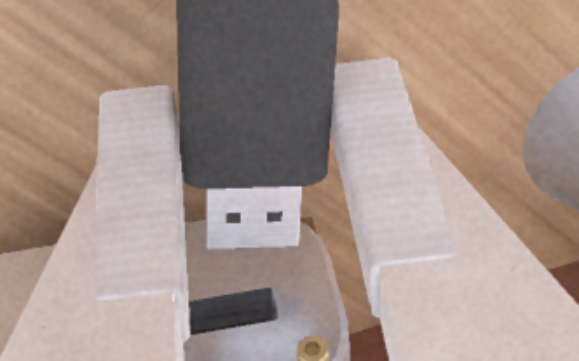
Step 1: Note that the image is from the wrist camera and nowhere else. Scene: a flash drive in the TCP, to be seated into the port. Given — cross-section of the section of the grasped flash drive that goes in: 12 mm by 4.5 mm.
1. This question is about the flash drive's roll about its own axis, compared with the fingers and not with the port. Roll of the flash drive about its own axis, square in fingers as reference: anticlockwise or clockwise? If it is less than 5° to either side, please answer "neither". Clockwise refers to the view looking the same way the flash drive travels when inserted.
neither

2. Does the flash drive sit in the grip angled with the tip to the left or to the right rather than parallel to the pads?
left

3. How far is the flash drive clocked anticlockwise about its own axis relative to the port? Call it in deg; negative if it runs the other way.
-5

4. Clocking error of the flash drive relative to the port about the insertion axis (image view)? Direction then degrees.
CW 5 deg

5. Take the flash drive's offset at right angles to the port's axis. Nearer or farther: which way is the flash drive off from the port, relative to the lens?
Farther

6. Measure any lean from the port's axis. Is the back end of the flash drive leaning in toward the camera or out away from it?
away

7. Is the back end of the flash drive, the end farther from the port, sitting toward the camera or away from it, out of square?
Away from it

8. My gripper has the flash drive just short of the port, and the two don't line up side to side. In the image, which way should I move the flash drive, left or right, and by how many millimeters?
Left, 4.4 mm

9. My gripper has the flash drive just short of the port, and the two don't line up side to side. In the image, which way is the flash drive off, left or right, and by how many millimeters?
Right, 4.4 mm

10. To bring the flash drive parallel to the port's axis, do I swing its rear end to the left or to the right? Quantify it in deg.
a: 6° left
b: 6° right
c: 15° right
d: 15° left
a

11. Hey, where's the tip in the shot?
(251,235)

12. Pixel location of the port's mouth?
(228,311)

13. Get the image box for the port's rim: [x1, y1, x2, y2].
[178, 286, 279, 336]

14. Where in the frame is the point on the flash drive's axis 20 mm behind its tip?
(254,119)

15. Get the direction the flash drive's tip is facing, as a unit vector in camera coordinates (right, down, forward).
[0.00, 0.86, 0.51]

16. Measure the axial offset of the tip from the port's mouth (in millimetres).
8.0

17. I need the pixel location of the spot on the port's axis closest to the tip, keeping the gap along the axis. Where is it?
(222,271)

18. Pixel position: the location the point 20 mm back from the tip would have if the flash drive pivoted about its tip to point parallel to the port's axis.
(238,124)

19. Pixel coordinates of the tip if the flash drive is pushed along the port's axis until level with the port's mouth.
(256,275)
